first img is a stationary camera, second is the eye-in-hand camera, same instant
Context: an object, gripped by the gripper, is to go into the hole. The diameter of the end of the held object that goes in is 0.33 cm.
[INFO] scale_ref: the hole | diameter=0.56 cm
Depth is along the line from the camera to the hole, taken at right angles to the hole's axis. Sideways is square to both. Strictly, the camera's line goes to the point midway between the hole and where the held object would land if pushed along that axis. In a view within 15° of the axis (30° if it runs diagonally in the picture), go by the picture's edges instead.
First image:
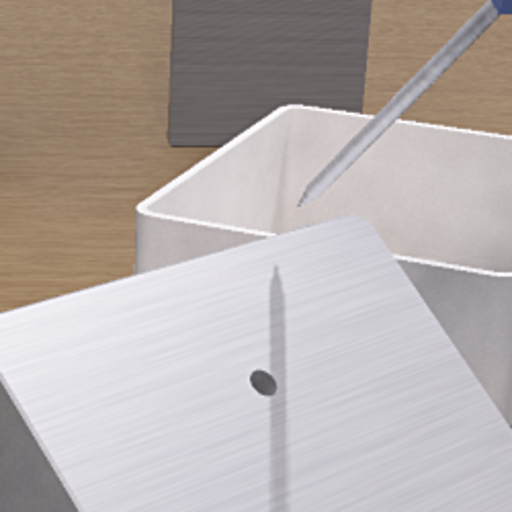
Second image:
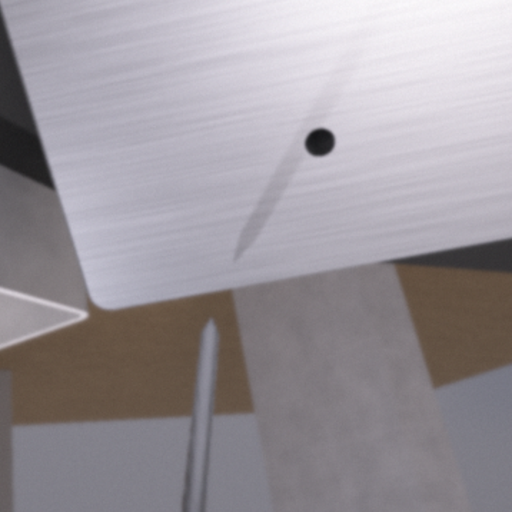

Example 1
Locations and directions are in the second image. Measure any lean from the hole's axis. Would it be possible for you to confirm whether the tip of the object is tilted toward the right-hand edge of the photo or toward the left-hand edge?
It is tilted toward the right-hand edge.
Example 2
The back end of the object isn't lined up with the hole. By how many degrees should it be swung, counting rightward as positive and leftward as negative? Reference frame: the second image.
+7°
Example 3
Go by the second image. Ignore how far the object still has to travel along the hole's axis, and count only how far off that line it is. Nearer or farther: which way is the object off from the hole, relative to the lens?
Farther
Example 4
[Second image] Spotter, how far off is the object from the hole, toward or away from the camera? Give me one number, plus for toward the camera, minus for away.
-26.2 mm
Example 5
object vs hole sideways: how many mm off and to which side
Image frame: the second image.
28.2 mm, left
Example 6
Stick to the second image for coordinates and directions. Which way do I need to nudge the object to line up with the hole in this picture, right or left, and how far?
Right, 28.2 mm
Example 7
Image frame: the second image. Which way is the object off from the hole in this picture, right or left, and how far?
Left, 28.2 mm
